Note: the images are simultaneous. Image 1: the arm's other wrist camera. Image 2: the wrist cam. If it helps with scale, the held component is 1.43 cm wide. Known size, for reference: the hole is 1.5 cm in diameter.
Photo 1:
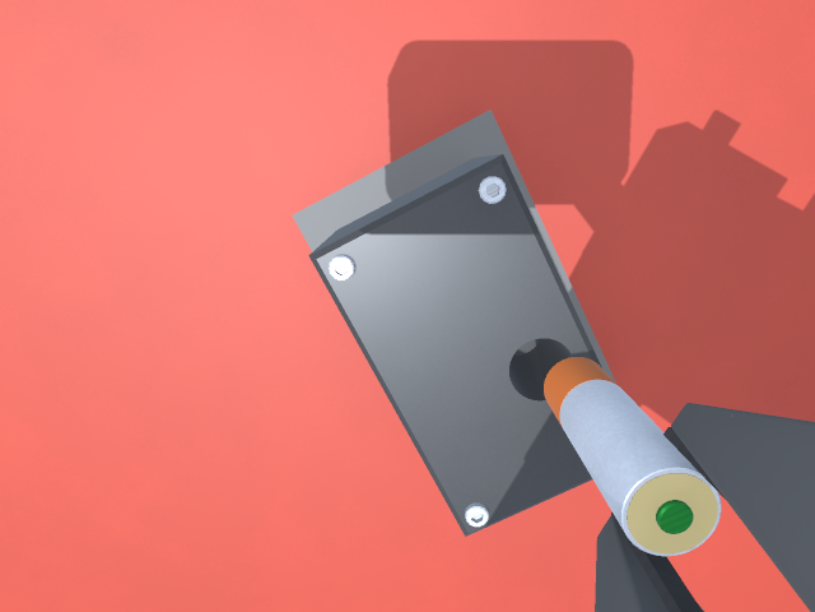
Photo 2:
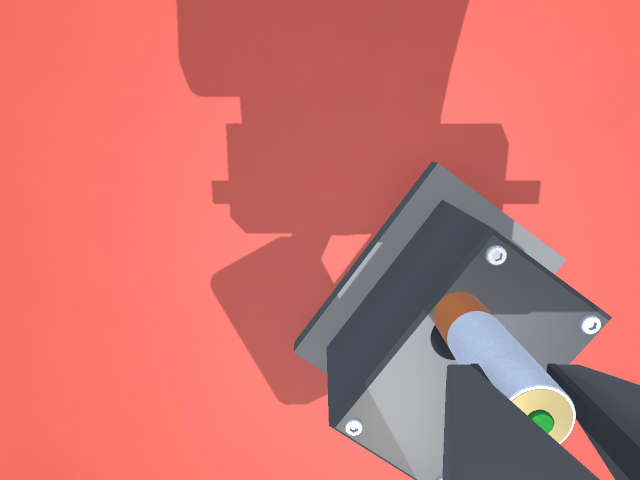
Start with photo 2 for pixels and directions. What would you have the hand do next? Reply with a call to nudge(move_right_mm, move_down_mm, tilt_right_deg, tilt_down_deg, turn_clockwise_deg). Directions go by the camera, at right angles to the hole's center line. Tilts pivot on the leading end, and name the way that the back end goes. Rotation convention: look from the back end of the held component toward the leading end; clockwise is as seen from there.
nudge(0.4, 7.9, 0, 0, 0)
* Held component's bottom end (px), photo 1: [574, 386]
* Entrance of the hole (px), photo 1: [541, 369]
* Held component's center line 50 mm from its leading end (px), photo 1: [672, 514]
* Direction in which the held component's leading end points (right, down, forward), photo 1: [0.00, -0.23, 0.97]
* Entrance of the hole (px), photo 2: [455, 337]
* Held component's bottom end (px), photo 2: [458, 314]
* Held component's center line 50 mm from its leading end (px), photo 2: [537, 420]
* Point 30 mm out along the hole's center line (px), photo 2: [492, 393]
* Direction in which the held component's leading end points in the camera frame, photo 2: [0.00, -0.23, 0.97]
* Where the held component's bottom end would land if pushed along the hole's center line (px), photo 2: [456, 312]
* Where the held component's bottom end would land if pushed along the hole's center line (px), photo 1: [572, 383]
